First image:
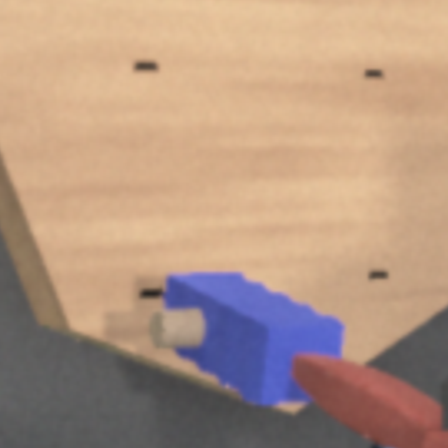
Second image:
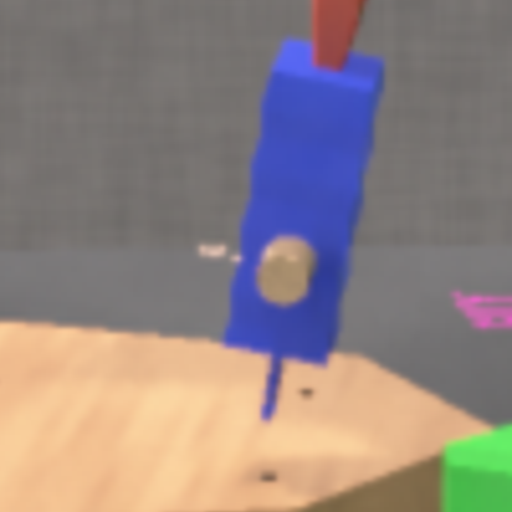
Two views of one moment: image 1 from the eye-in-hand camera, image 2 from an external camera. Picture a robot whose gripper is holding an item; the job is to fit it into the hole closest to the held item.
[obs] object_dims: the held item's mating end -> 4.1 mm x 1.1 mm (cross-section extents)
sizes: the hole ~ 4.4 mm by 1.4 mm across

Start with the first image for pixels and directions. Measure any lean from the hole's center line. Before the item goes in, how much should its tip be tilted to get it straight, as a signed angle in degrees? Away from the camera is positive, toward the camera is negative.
-8°
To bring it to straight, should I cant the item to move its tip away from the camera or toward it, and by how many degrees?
Tip toward the camera, 8°
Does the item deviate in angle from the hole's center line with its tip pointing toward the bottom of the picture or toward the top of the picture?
up
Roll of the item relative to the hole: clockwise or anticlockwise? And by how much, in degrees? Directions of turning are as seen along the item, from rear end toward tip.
Can't tell exactly from this view: probably between 15° clockwise and 18° anticlockwise. A closer look or another angle would help.
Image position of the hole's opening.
x=151, y=293
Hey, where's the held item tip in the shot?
x=175, y=295
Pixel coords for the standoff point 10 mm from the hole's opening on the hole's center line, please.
x=193, y=297
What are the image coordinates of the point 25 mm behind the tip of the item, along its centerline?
x=265, y=344
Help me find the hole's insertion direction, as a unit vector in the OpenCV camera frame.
[-0.57, 0.00, 0.82]
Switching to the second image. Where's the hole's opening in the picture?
x=268, y=477
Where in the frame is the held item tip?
x=267, y=414
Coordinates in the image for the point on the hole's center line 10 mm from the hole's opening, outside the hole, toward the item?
x=268, y=370
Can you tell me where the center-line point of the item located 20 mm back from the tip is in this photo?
x=303, y=211
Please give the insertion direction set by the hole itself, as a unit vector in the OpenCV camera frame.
[-0.01, 0.96, 0.27]
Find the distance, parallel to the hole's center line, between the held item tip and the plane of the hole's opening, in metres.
0.0059 m
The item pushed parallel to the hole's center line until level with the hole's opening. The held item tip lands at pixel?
x=267, y=477
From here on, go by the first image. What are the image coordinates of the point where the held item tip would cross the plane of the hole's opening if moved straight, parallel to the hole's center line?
x=151, y=292
